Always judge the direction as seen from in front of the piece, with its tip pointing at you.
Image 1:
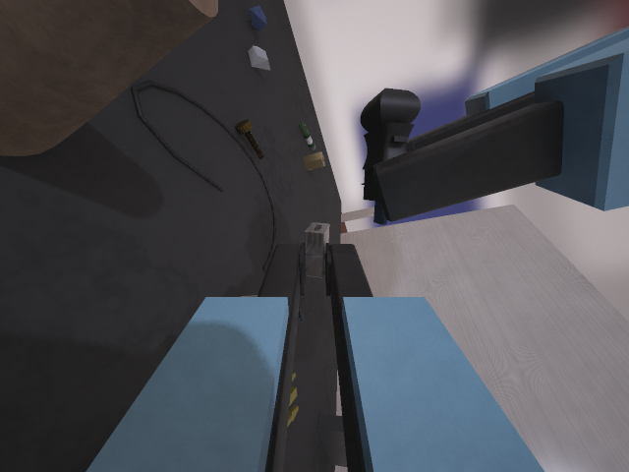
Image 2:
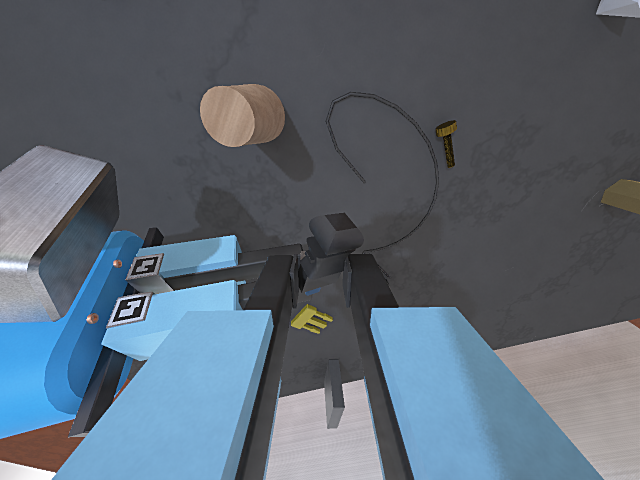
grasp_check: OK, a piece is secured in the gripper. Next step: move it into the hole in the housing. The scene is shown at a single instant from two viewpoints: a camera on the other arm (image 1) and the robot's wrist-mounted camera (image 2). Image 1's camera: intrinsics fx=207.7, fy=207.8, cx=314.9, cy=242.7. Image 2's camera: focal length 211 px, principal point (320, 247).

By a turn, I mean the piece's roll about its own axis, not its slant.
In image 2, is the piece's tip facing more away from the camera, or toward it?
Away
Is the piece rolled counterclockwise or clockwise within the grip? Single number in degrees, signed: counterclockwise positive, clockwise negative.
-27
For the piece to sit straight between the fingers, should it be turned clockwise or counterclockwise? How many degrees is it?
Counterclockwise, 27°
